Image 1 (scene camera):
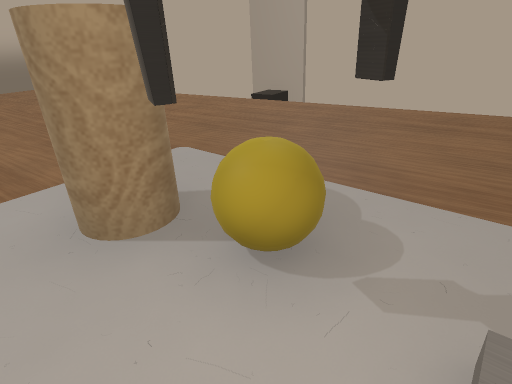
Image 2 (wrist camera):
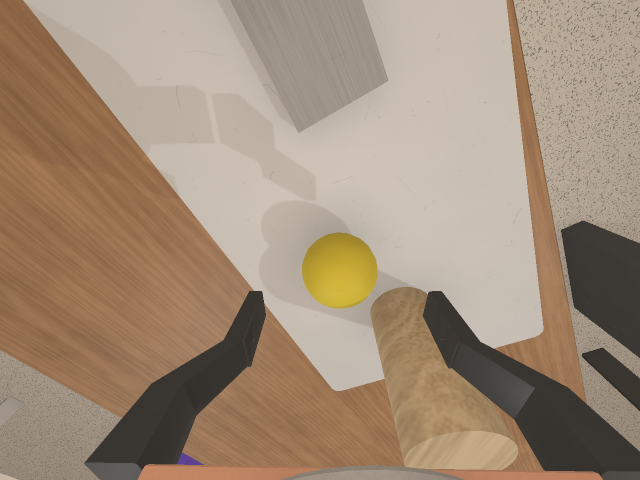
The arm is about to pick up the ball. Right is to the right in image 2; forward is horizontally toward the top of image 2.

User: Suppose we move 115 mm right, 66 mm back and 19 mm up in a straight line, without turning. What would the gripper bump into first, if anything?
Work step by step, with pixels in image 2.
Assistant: Path of the gripper's tip: [344, 303] to [545, 417]
Height above the table: 77 mm to 96 mm
After 100 mm, a finger hits the cylinder at [432, 437].
Answer: The cylinder
